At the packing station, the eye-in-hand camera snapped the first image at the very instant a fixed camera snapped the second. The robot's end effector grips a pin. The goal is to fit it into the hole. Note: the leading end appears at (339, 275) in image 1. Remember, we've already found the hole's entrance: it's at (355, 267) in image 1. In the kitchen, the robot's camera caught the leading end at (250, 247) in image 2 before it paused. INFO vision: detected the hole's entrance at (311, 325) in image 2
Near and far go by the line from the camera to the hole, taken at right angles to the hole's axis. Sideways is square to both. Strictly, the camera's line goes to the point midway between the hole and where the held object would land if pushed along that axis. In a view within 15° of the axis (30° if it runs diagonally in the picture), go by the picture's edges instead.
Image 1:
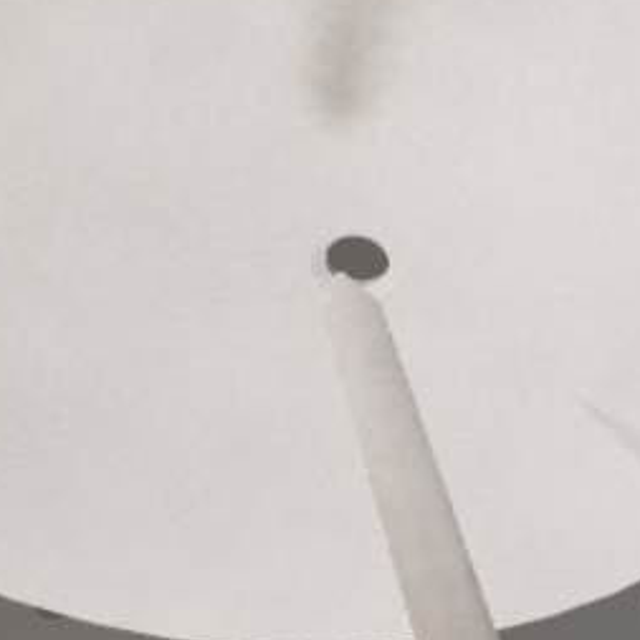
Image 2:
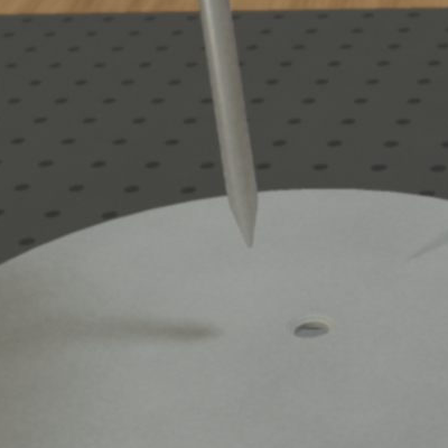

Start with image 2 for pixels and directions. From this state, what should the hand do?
Tilt the pin's back end 18° toward the viewer, pivoting on its leading end. Shift the pin 7.0 mm to the right and 2.3 mm toward the viewer. Then slide it straight in.

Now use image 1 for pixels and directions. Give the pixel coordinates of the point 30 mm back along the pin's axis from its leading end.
(419, 521)

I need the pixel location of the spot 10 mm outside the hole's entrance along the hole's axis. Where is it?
(332, 339)

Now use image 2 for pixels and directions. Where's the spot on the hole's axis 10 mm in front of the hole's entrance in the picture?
(303, 261)

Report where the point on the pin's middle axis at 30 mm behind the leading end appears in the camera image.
(218, 27)

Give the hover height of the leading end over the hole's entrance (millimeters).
11.9 mm

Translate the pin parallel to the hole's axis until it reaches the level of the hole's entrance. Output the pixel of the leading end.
(260, 323)

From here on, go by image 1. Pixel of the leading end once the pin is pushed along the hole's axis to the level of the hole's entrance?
(367, 191)
